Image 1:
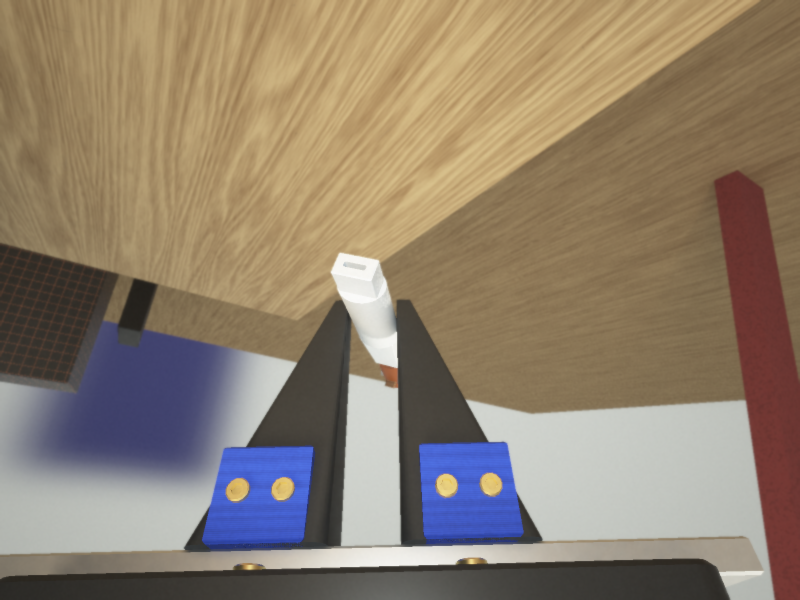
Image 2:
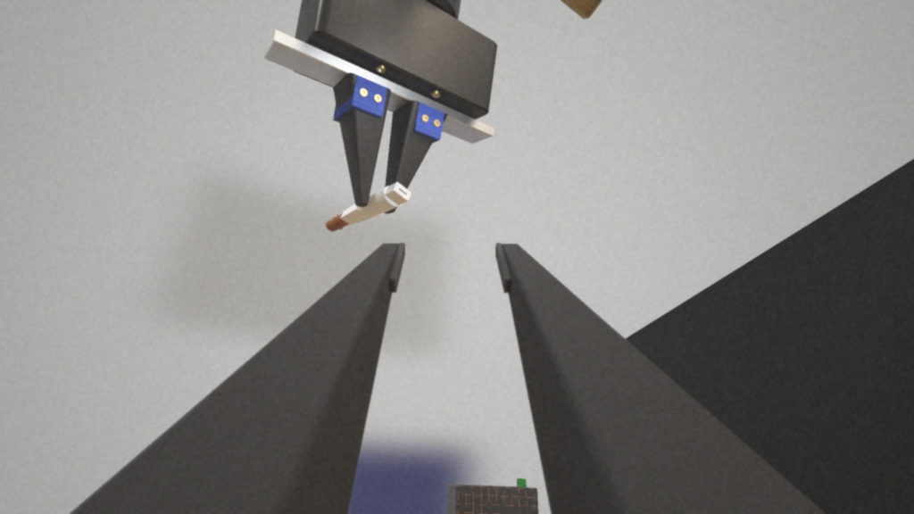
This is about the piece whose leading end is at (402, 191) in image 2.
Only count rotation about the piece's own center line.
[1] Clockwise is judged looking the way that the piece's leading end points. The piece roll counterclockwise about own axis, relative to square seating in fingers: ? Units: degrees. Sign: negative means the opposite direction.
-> 19
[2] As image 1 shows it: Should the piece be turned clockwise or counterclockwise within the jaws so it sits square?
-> Counterclockwise
